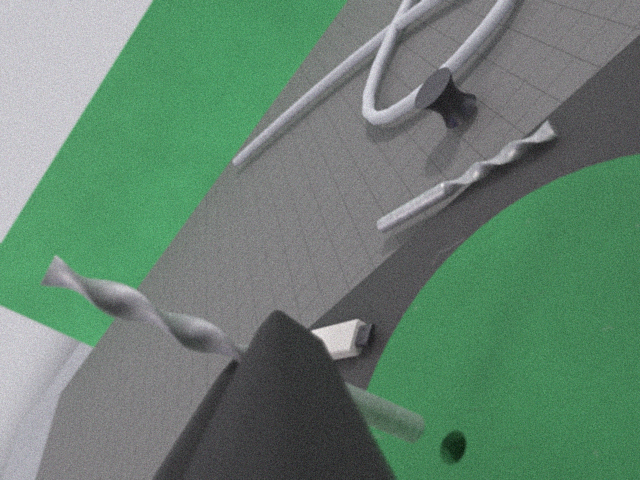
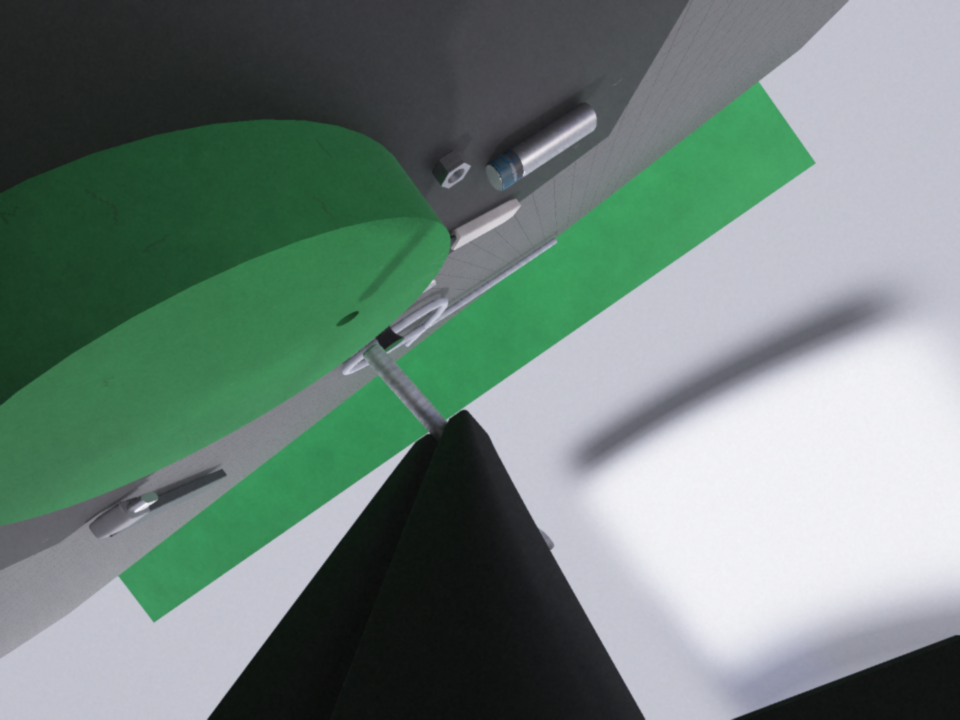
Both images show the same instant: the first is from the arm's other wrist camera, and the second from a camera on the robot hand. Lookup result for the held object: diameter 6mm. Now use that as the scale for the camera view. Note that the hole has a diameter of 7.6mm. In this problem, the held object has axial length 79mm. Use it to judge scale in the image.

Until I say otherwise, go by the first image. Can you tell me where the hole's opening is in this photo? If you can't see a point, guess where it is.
(452, 447)
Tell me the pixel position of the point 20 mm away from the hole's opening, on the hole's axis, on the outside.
(384, 412)
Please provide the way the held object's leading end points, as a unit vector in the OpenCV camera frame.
[0.83, 0.44, 0.34]
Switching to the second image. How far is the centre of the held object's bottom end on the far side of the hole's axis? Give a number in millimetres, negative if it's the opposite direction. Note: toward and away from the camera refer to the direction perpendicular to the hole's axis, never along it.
-0.2
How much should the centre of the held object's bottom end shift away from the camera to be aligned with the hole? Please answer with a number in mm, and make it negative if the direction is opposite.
0.2
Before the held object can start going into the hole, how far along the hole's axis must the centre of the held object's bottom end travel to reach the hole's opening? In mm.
10.8 mm
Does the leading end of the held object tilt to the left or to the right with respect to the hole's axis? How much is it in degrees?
Left, 5°
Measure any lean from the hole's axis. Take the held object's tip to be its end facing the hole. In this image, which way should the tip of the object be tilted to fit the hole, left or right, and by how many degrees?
Right, 5 degrees
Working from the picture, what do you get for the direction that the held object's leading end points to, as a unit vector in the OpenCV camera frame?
[-0.66, -0.75, -0.04]
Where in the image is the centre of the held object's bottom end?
(369, 349)
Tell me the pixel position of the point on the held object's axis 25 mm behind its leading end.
(426, 413)
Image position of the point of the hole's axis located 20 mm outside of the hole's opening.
(388, 374)
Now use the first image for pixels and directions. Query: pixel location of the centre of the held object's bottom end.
(417, 429)
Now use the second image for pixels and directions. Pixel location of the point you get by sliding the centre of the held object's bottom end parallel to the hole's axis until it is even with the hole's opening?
(347, 318)
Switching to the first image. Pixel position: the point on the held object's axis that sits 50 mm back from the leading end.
(202, 337)
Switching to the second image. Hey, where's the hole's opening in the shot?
(347, 318)
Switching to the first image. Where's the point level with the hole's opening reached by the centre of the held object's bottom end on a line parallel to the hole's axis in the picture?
(453, 448)
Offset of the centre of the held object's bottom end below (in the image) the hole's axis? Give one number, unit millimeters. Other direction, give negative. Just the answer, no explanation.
0.1
